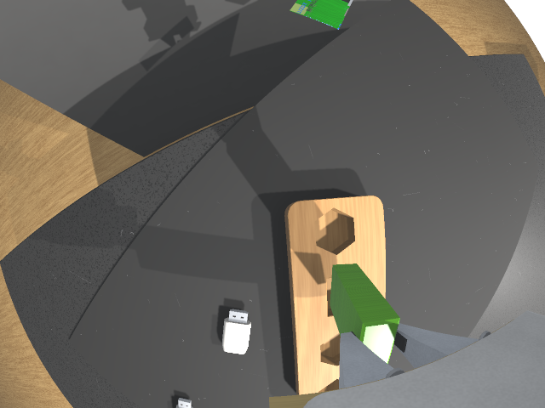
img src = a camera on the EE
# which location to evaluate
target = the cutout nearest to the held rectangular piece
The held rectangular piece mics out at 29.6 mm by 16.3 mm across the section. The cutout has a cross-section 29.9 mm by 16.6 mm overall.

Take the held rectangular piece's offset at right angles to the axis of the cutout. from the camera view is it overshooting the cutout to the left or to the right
to the left
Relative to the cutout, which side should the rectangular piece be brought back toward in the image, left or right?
Right
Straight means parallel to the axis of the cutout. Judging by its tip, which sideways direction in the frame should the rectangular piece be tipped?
Left
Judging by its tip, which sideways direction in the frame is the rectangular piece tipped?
Right
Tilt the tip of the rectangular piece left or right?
Left
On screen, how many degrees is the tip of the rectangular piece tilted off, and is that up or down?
8°, up
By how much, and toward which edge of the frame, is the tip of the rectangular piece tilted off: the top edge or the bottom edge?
8° toward the top edge
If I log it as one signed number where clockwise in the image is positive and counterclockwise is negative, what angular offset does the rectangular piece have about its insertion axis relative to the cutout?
3°
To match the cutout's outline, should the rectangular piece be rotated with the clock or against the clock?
against
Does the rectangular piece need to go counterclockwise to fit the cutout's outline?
Yes
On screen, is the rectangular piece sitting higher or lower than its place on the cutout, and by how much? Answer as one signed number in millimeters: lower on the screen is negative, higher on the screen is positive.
+13.1 mm
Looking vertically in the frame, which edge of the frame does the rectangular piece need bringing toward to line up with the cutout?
The bottom edge
